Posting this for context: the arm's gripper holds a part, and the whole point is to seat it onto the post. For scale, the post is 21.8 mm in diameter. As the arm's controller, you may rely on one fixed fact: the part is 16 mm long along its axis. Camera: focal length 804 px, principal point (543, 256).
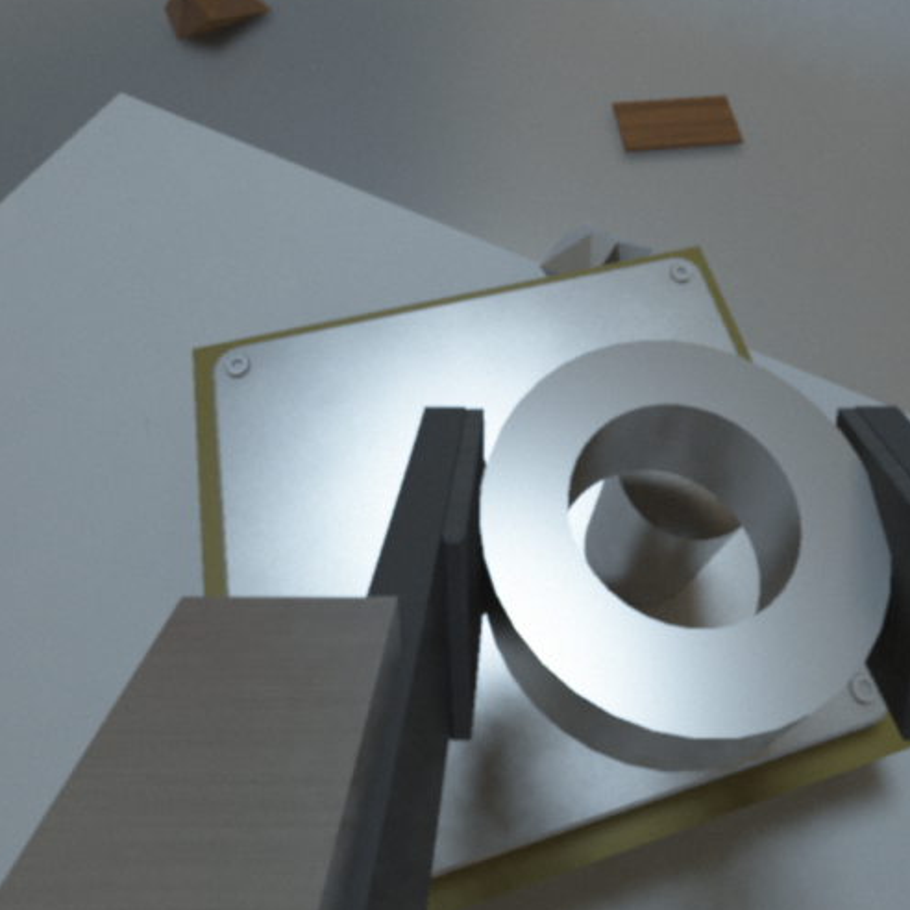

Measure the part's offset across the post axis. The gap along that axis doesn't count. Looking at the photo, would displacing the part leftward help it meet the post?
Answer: No
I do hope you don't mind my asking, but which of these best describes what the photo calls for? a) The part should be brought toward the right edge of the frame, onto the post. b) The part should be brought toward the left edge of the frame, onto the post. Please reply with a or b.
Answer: a
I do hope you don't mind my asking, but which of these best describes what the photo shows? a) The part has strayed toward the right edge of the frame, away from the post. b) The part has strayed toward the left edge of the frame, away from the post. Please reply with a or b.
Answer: b
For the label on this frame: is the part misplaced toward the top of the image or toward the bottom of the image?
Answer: Bottom
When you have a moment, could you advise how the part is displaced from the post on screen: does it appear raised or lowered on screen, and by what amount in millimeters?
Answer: Lowered, 17.7 mm
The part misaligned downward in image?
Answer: Yes
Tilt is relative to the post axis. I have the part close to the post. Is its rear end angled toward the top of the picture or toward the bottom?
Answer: Top
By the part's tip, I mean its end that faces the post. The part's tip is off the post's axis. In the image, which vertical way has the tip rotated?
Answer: Down
